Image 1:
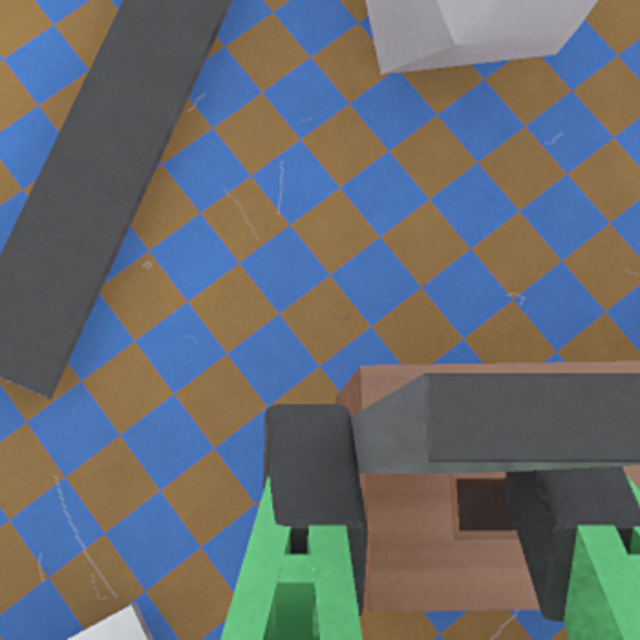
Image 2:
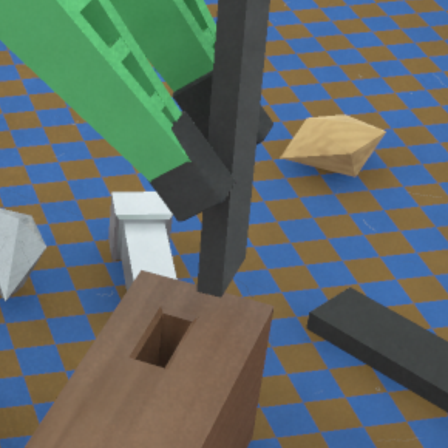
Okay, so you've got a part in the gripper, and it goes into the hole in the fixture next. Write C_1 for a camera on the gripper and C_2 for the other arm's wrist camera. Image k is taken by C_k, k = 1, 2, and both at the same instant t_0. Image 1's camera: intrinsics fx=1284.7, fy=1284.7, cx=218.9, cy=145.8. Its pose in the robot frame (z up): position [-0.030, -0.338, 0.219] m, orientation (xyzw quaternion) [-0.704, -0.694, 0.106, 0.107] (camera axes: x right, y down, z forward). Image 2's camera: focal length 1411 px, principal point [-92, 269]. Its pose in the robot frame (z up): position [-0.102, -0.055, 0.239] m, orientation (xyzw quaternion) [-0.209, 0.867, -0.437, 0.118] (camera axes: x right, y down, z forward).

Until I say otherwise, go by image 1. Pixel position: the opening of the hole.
[528, 503]
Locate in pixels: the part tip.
[398, 451]
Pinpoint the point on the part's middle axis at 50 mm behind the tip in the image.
[464, 437]
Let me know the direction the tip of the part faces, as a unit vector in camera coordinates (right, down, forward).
[0.01, 0.25, 0.97]
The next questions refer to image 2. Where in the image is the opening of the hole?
[164, 336]
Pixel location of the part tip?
[221, 275]
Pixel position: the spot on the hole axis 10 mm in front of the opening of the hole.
[168, 300]
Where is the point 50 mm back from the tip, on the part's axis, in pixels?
[238, 76]
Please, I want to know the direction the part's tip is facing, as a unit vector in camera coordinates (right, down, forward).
[0.05, 0.83, 0.56]
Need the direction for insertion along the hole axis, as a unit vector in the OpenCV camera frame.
[0.02, 0.81, 0.59]
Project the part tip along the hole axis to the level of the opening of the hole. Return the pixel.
[218, 300]
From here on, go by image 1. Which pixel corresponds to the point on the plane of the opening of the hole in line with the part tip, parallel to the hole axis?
[391, 454]
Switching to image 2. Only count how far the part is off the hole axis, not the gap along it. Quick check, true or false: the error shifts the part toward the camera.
False
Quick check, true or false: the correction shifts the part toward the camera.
True
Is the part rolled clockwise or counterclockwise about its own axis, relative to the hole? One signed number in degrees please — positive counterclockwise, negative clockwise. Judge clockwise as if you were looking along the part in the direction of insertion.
-0.9
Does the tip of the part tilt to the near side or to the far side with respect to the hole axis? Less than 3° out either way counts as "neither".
neither
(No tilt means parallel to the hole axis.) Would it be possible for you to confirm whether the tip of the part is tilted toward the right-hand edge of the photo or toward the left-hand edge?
It is tilted toward the right-hand edge.
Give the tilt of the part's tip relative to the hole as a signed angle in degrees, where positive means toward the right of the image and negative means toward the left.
+2.3°
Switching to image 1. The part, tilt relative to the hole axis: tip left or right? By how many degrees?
right, 0.8°
